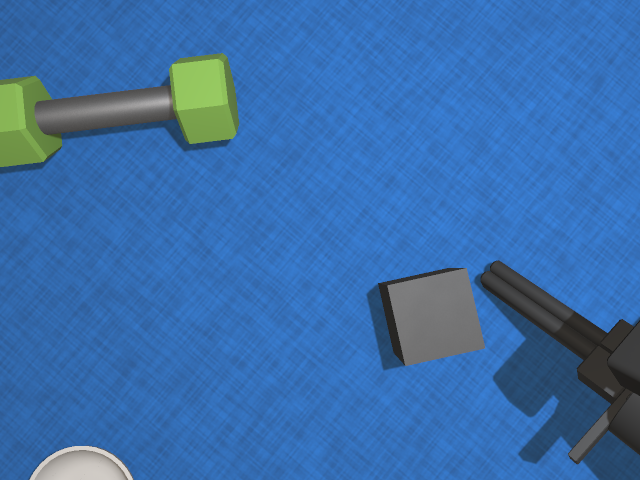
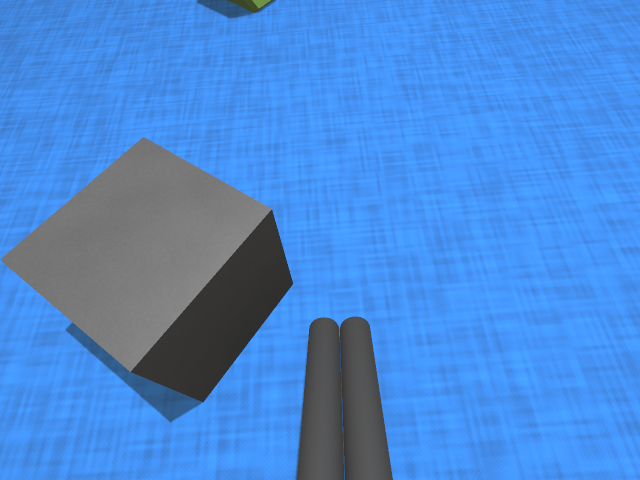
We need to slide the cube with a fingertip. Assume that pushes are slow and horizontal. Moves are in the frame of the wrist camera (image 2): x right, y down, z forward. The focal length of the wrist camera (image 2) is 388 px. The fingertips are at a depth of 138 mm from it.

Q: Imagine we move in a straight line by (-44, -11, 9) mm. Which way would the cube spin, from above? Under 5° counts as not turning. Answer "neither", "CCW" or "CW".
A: neither

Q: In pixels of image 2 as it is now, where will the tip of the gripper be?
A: (222, 301)

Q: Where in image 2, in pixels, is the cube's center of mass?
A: (174, 274)

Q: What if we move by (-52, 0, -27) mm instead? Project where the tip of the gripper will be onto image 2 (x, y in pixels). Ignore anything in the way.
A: (163, 361)
